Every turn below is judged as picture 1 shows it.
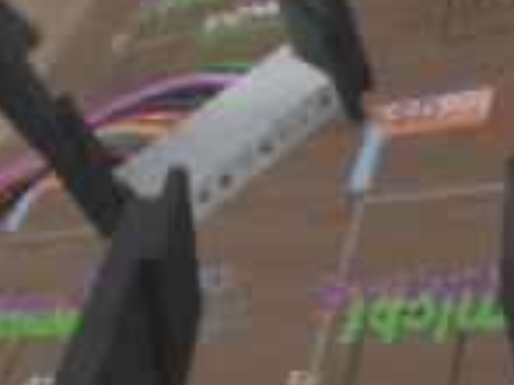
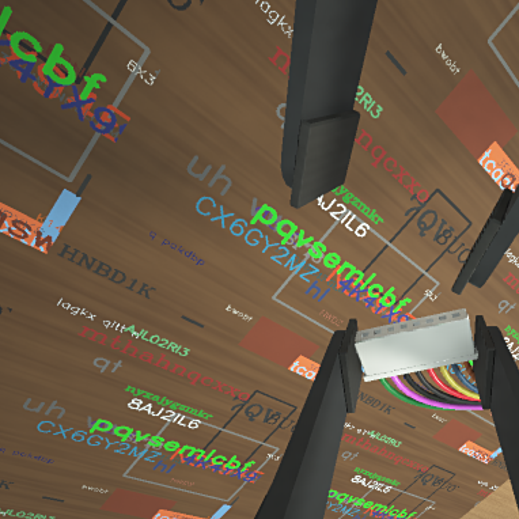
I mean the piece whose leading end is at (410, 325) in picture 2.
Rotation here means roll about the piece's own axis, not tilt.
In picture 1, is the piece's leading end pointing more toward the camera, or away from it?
Toward
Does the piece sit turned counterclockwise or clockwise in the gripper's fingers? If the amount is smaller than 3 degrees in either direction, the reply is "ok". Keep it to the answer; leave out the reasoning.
ok
